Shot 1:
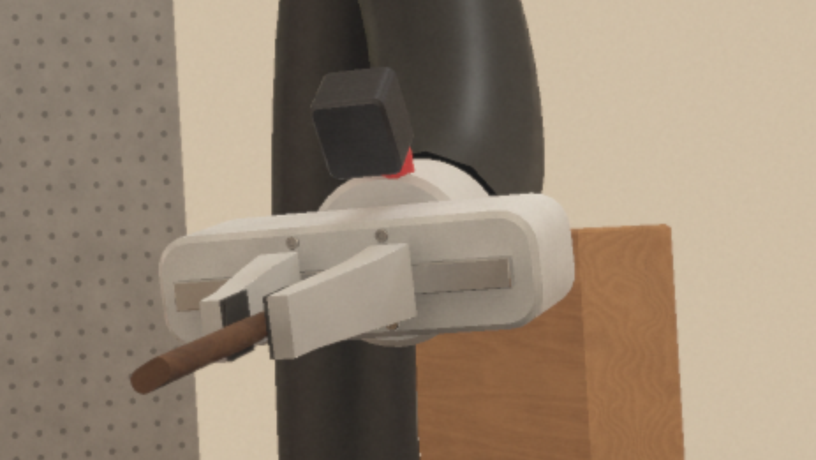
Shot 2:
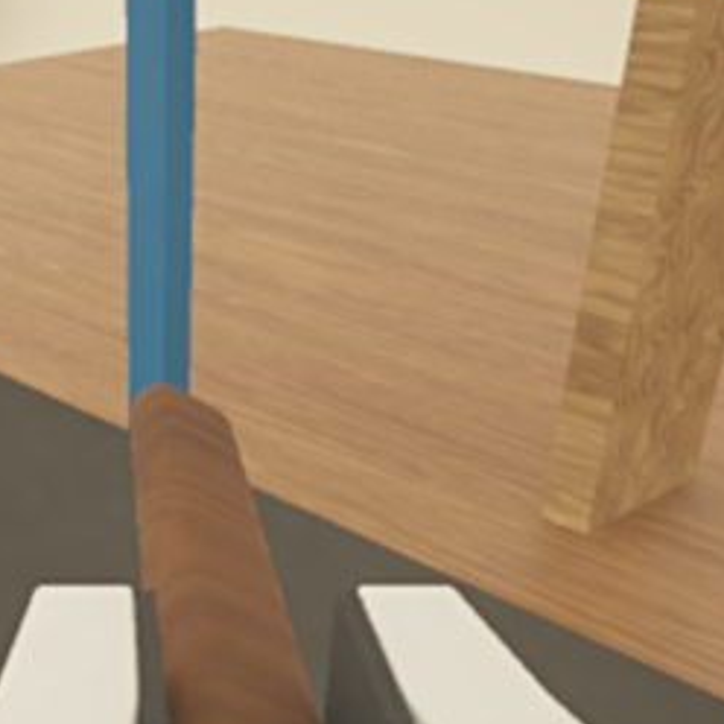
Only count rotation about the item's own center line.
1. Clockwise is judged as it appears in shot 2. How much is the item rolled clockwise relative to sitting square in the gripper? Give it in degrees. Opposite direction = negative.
28
